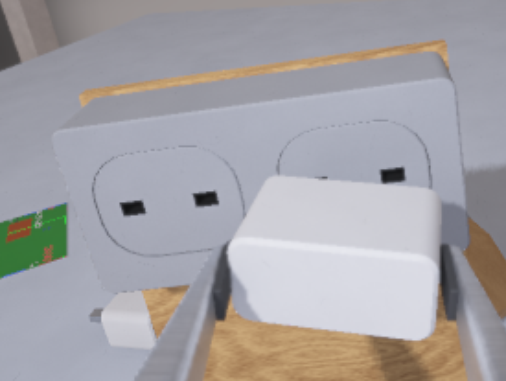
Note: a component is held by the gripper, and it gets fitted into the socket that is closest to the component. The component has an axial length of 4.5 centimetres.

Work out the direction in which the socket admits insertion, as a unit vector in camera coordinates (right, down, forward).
[0.02, -0.36, 0.93]
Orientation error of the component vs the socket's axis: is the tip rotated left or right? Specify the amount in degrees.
Right, 9°
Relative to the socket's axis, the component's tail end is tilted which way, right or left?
Left
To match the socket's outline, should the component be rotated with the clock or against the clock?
against
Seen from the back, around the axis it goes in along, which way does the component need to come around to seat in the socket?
Counterclockwise
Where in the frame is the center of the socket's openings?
(354, 180)
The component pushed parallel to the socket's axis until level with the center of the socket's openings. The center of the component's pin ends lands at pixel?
(359, 181)
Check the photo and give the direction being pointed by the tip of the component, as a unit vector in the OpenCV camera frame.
[0.17, -0.38, 0.91]
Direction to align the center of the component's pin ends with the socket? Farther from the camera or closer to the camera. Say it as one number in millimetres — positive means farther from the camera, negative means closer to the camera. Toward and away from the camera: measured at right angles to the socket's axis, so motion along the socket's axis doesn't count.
-0.4
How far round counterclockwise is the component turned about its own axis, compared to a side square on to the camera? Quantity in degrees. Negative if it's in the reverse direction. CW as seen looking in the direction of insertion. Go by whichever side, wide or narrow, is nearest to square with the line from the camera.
13
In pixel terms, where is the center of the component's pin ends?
(359, 187)
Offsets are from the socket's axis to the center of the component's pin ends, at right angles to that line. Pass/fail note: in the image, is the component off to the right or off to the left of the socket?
Off to the right
